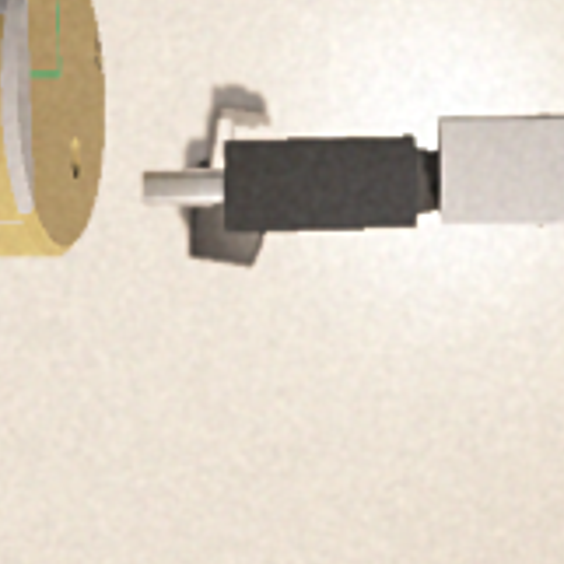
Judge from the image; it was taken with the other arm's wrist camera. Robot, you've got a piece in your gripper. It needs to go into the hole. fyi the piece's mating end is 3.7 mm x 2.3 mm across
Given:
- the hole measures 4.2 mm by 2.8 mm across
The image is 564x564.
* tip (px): [142, 187]
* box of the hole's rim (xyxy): [71, 138, 79, 178]
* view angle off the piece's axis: 83°
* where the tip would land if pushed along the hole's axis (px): [81, 188]
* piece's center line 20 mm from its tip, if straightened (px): [334, 185]
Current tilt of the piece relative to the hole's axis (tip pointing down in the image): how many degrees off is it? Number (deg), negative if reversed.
1
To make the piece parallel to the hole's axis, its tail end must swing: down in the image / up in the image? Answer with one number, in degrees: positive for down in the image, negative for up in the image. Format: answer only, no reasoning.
1
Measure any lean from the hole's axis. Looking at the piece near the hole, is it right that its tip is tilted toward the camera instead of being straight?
Yes
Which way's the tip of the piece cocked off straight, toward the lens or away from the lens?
Toward
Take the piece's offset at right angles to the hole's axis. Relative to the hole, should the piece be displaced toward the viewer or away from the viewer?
Toward the viewer
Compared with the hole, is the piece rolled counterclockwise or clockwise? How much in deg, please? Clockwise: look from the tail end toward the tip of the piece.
Hard to tell from this view: somewhere between 8° clockwise and 38° counterclockwise. A closer look or another angle would help.
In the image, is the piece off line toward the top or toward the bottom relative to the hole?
Toward the bottom
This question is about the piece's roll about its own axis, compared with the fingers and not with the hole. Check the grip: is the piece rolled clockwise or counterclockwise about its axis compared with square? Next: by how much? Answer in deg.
Hard to tell from this view: somewhere between 32° clockwise and 14° counterclockwise. I'd look again from closer, or from another side.
